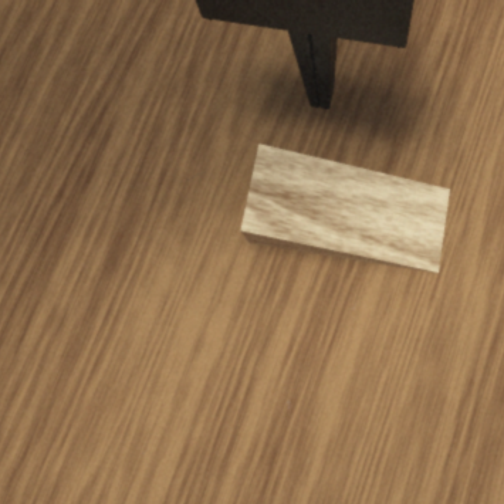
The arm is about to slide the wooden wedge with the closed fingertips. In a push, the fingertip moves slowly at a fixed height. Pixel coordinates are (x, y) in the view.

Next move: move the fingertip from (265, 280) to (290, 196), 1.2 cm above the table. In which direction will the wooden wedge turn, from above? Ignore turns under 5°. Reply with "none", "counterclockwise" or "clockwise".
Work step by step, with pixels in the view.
In the view, it goes mostly up.
The center of mass is at (324, 207).
The push's line passes left of the center of mass.
Pushing up, left of the center of mass, turns it clockwise.
Answer: clockwise
